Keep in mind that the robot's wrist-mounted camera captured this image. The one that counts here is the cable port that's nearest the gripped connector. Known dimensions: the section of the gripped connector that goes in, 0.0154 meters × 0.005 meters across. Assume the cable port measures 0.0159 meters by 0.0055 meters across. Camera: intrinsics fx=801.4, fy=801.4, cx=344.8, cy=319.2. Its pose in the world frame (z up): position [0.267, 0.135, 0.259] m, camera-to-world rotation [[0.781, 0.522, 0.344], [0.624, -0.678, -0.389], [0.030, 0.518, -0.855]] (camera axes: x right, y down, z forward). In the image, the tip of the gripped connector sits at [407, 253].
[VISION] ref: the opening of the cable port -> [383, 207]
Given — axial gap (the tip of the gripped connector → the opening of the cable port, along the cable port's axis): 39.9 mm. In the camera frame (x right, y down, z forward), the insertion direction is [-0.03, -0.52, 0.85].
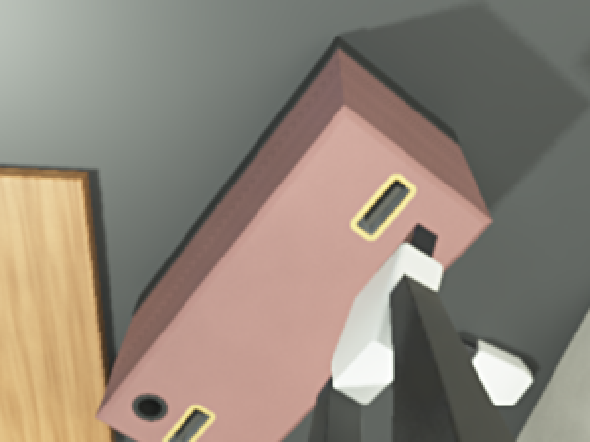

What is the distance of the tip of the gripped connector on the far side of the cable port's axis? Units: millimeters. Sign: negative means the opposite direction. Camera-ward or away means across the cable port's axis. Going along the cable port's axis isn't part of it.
-6.7

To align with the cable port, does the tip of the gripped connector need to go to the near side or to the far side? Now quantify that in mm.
far side, 6.7 mm

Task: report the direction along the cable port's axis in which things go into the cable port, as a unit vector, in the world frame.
[0.00, 0.00, -1.00]

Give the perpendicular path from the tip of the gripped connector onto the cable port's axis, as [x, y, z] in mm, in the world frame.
[3.0, -6.8, 0.0]

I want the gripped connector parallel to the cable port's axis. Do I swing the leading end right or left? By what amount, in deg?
left, 17°

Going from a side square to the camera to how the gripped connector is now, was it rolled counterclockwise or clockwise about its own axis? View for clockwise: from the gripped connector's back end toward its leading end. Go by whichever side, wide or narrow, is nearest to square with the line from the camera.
clockwise

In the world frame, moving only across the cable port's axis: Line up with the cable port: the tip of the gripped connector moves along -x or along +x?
+x

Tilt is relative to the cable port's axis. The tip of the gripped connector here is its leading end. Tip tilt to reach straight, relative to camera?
6° away from the camera.

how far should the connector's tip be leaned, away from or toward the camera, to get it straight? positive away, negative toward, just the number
+6°

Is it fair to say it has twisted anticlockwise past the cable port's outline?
Yes

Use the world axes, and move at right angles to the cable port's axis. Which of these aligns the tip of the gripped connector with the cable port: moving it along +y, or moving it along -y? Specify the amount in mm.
-y, 6.8 mm
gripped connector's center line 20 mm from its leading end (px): [387, 315]
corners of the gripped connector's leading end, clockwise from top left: [418, 221], [439, 235], [397, 283], [377, 270]
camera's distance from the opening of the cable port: 20.1 cm
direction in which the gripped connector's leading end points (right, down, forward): [0.24, -0.63, 0.74]
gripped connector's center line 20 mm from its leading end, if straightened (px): [418, 303]
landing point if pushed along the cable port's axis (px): [391, 180]
